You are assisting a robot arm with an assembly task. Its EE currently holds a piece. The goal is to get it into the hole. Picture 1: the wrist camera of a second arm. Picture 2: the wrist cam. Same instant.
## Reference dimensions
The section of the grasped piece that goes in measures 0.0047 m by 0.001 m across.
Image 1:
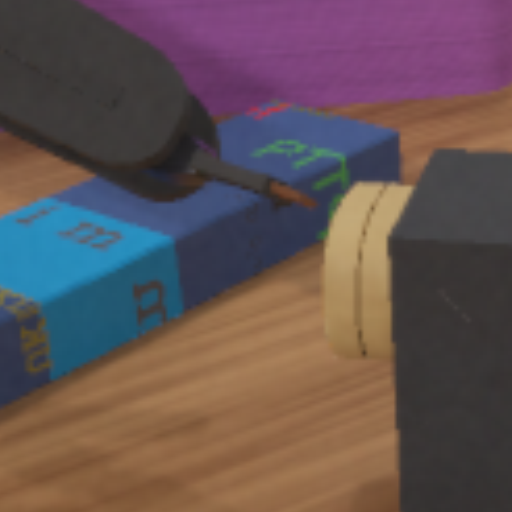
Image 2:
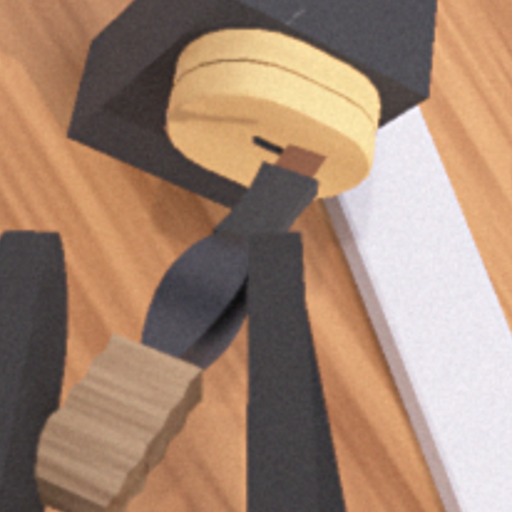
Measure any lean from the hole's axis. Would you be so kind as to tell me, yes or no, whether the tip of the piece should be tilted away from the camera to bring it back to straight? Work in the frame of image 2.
No

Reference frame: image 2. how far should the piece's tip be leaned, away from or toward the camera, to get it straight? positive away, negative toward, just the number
-16°

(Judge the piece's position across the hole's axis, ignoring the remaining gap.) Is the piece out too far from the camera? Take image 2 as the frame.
No

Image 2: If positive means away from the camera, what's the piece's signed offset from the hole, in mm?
-7.2 mm

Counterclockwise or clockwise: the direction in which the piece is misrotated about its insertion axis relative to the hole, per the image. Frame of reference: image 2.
counterclockwise

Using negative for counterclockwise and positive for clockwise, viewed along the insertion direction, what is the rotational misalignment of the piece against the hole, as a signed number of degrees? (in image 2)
-36°

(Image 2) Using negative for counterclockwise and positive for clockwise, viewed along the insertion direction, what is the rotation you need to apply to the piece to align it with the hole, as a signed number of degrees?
+36°

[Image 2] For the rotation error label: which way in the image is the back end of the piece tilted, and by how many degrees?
Left, 19°

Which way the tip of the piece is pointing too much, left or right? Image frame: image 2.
It points too much to the right.

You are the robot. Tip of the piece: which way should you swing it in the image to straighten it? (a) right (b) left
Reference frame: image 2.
b

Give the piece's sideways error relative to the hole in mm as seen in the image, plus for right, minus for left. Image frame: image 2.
+4.2 mm

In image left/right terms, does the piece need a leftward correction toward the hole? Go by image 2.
Yes

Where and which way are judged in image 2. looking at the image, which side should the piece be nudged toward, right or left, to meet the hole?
left
